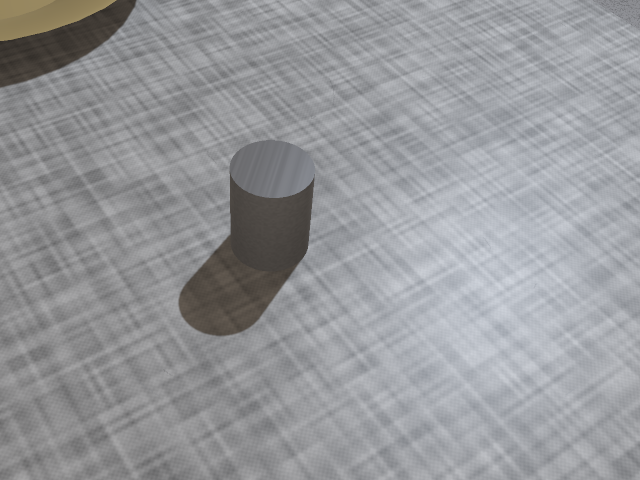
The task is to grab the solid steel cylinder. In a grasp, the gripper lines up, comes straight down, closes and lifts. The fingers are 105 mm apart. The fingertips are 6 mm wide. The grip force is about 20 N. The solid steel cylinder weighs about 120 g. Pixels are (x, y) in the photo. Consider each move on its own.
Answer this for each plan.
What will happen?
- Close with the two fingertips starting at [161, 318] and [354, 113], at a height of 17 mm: It's held firmly, and lifts cleanly.
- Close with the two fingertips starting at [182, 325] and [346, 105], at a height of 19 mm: It's held firmly, and lifts cleanly.
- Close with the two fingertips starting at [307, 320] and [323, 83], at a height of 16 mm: A finger catches its edge, and pushes it aside.
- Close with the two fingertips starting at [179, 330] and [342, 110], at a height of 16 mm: It's held firmly, and lifts cleanly.
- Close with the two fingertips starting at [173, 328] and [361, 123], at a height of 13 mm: It's held firmly, and lifts cleanly.
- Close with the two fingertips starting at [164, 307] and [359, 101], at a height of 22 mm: It's held firmly, and lifts cleanly.
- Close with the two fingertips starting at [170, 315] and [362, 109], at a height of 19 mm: It's held firmly, and lifts cleanly.
